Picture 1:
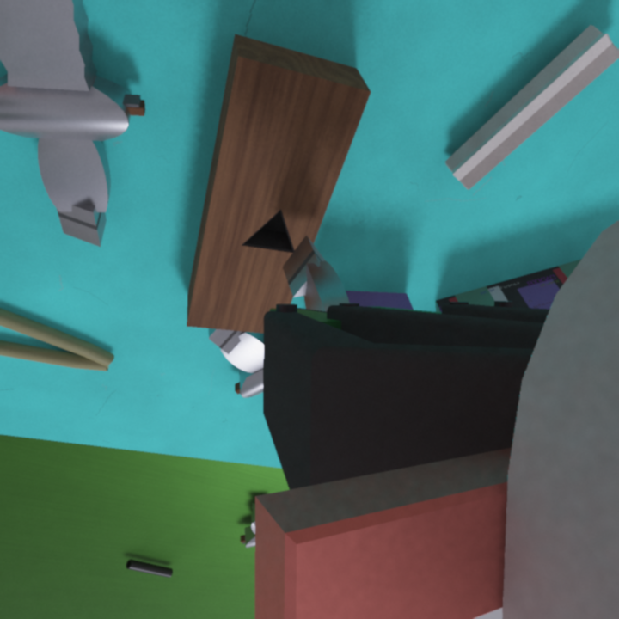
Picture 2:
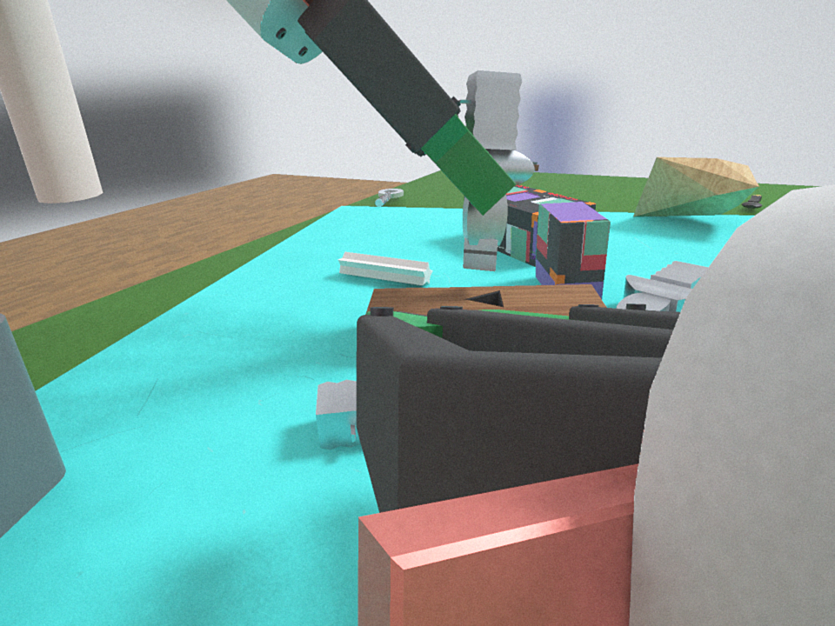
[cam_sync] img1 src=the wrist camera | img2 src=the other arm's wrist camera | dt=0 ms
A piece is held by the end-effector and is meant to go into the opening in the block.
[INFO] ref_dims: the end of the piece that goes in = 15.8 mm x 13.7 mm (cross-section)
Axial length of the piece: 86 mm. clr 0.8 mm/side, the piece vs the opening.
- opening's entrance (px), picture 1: [272, 236]
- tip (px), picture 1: [304, 253]
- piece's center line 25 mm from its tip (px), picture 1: [326, 308]
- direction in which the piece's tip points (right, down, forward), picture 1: [-0.29, -0.76, 0.58]
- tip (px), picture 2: [481, 268]
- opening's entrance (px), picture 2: [489, 298]
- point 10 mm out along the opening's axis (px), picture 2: [489, 279]
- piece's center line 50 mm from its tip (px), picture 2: [488, 160]
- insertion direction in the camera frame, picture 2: [0.04, 0.91, 0.41]
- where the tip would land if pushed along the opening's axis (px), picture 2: [480, 291]
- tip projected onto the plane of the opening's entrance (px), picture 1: [299, 233]
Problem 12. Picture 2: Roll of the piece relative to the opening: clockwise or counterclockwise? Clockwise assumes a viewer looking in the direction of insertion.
counterclockwise
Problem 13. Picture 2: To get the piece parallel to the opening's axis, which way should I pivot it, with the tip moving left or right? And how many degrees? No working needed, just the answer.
right, 3°
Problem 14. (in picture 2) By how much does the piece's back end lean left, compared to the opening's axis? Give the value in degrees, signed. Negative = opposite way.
-3
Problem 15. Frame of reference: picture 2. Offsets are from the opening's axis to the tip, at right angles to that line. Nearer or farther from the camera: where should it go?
nearer
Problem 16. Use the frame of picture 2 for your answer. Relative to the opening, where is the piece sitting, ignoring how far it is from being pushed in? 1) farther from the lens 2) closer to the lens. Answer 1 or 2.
1
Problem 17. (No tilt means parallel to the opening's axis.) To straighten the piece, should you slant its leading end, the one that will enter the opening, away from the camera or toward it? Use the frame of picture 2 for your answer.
away
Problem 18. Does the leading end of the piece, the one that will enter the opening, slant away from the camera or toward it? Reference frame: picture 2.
toward
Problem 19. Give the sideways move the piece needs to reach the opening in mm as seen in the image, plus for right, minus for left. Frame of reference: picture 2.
+4 mm
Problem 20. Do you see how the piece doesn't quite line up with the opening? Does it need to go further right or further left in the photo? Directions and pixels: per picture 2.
It needs to go further right.
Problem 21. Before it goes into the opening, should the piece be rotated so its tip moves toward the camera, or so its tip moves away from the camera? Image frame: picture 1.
It should be rotated so its tip moves away from the camera.
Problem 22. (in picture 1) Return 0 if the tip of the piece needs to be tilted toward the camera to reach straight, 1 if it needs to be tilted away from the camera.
1
